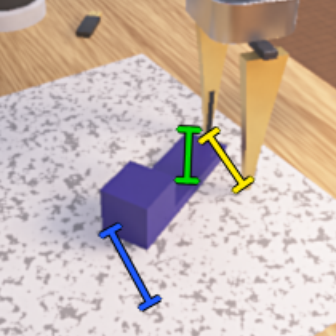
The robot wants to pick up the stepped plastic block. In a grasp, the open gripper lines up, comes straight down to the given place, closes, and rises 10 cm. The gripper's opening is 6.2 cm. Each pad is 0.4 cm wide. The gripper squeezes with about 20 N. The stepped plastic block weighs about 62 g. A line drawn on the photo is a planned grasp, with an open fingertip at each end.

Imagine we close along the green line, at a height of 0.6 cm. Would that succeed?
No.
